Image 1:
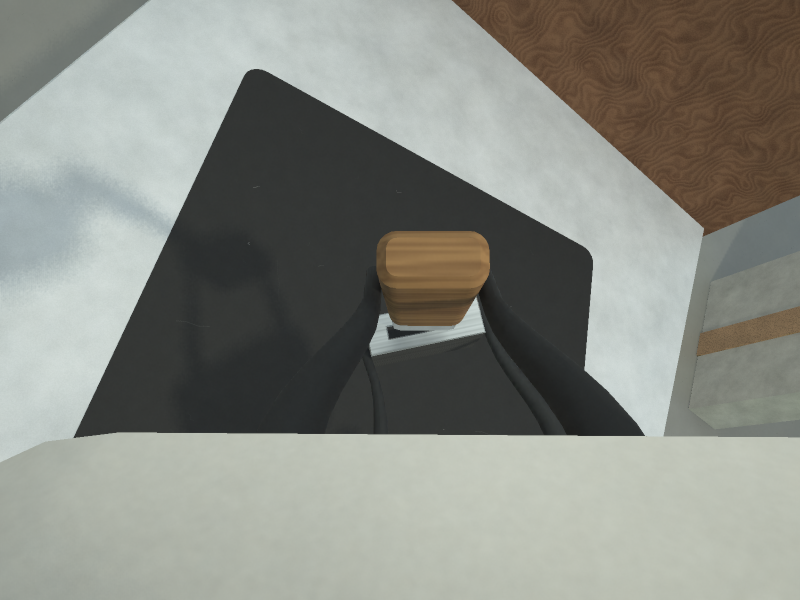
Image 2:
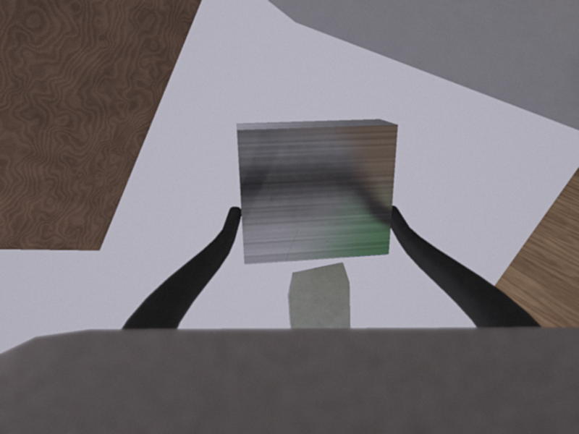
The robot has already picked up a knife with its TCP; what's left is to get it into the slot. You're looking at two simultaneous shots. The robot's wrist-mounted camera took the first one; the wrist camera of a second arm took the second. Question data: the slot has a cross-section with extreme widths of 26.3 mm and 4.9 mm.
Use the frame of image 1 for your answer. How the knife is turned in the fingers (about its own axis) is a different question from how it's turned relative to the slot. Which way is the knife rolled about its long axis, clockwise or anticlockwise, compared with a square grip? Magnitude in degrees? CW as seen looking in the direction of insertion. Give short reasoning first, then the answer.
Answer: Across its tip, its midline runs from (400, 329) to (446, 329)
Square in the fingers, that would run from (400, 329) to (446, 329)
So it's rolled about 0°
So: 0 deg
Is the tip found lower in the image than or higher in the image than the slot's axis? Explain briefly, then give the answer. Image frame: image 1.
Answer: Tip at (423, 329), slot at (419, 326)
Gap along the axis ≈ 5.4 mm
Pushed straight in, it lands at (422, 331)
Its miss has a component of 5.5 px toward the bottom of the picture
Scale that way ≈ 2.45 px/mm
Offset = 5.5 / 2.45 = 2.2 mm
So: lower
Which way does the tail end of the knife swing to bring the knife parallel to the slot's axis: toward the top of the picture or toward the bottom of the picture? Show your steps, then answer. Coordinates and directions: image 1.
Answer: Tip at (423, 329)
50 mm back along its center line: (426, 309)
If it were straight, that would be at (431, 302)
The difference has a component of 6.9 px toward the bottom of the picture
At about 3.18 px/mm, that's 6.9 / 3.18 = 2.2 mm
Its tail end leans asin(2.2 / 50) = 3° that way, so its tip points toward the top of the picture
So: up
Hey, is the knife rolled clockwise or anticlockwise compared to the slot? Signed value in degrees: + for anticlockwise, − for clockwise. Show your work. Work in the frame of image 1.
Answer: Across its tip, its midline runs from (400, 329) to (446, 329)
Matched to the slot, that would run from (400, 334) to (446, 324)
So it's rolled about 12° clockwise
So: -12
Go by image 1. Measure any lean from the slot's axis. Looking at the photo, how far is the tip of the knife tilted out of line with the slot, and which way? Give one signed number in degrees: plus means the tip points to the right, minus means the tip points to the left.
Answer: 2°
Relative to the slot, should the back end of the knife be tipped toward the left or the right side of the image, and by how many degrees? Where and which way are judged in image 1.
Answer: Toward the right side, 2 degrees
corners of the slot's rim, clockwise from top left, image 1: (386, 327), (450, 314), (453, 325), (389, 338)
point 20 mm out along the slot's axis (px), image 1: (422, 317)
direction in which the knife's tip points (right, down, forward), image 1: [0.02, 0.17, 0.98]
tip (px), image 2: (318, 267)
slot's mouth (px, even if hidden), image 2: (319, 249)
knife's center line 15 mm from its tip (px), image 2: (320, 306)
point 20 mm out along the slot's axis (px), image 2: (318, 301)
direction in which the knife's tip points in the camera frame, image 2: [-0.06, -0.95, -0.30]
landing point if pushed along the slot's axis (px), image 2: (318, 252)
